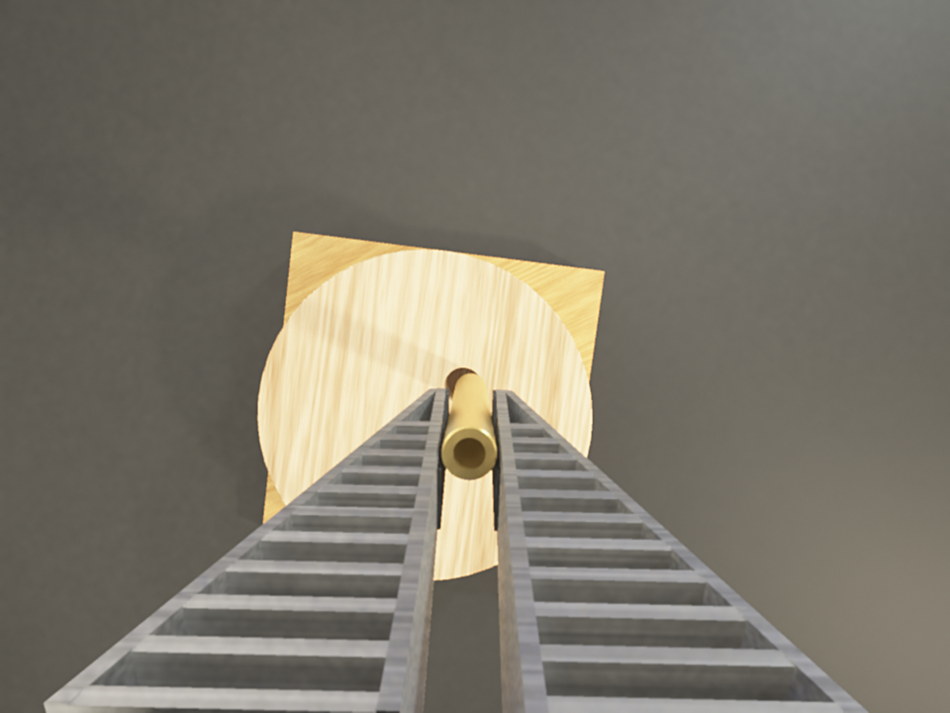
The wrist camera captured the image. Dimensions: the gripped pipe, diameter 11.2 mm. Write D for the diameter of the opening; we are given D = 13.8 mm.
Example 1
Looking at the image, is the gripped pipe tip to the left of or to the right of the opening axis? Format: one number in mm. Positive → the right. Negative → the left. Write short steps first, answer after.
Tip at x=470, y=389, opening at x=463, y=386
Gap along the axis ≈ 6.8 mm
Pushed straight in, it lands at x=470, y=386
Its miss has a component of 8.0 px to the right
Scale that way ≈ 2.73 px/mm
Offset = 8.0 / 2.73 = 2.9 mm
So: 2.9

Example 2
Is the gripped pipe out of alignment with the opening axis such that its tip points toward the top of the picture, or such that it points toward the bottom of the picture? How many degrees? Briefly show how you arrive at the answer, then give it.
Tip at x=470, y=389
50 mm back along its center line: x=470, y=412
If it were straight, that would be at x=470, y=411
The difference has a component of 0.3 px toward the bottom of the picture
At about 3.55 px/mm, that's 0.3 / 3.55 = 0.1 mm
Its rear end leans asin(0.1 / 50) = 0° that way
So: 0°
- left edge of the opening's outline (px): x=444, y=386
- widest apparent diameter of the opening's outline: 38 px
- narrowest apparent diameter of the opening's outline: 37 px
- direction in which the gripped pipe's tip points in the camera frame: [0.00, -0.08, 1.00]
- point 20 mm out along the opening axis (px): x=462, y=393
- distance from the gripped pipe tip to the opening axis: 2.9 mm
